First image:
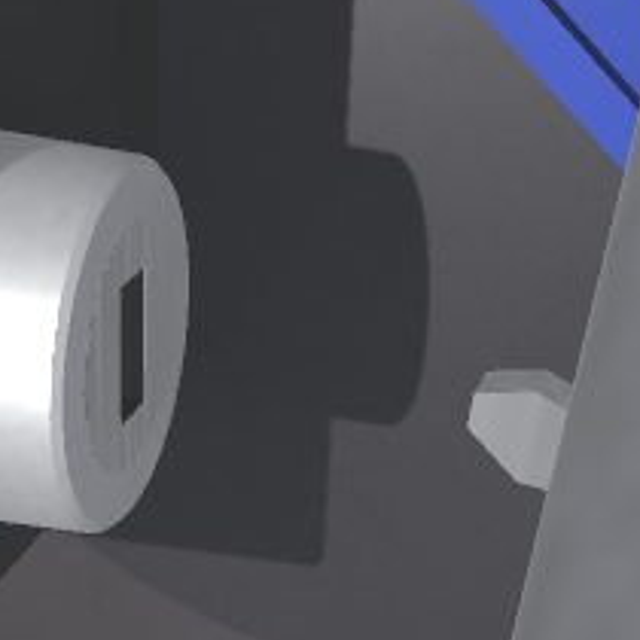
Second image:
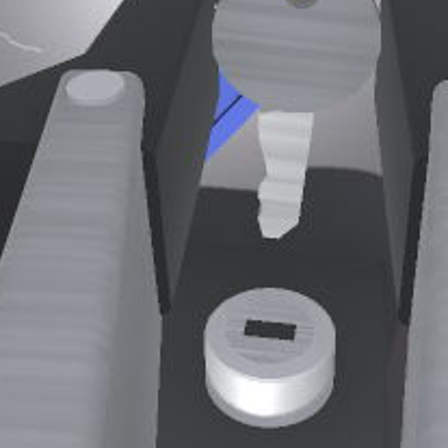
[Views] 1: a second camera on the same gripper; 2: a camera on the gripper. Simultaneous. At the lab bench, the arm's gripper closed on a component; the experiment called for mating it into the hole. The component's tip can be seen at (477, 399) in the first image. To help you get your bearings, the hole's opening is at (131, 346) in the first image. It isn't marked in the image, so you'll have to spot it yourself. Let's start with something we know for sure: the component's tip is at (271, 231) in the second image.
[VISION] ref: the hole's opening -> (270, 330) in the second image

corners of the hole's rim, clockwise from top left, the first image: (119, 287), (143, 266), (142, 401), (120, 427)
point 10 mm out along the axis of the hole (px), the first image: (338, 378)
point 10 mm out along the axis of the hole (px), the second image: (270, 273)
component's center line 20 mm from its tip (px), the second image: (287, 106)
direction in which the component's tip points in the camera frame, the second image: [-0.10, 0.90, 0.43]
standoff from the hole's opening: 16.9 mm
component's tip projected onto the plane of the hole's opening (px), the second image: (270, 329)
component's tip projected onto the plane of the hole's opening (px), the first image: (132, 346)
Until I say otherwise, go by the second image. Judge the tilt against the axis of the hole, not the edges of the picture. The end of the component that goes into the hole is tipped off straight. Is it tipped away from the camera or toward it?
away
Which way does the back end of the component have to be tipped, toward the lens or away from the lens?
Away from the lens
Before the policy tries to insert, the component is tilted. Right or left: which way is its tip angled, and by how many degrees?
Left, 5 degrees
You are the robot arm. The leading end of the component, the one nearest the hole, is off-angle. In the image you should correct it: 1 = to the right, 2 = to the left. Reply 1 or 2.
1
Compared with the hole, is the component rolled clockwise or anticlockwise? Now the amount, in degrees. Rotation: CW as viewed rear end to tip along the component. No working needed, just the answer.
4° anticlockwise
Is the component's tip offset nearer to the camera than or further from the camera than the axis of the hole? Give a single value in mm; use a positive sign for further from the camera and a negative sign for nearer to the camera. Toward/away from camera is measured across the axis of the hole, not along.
0.2
